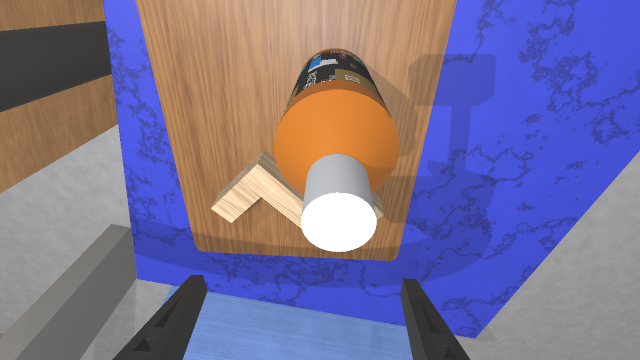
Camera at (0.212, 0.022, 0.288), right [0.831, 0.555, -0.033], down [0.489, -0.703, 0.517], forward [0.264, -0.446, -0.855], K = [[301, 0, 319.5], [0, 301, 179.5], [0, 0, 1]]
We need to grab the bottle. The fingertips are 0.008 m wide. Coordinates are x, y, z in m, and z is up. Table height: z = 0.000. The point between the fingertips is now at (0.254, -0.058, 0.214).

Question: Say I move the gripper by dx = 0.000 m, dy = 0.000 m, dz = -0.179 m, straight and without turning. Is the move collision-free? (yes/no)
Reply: no

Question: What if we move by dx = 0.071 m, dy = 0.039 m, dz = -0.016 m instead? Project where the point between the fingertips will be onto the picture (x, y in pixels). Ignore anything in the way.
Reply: (499, 269)

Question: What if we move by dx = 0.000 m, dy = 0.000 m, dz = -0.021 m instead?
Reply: (306, 244)
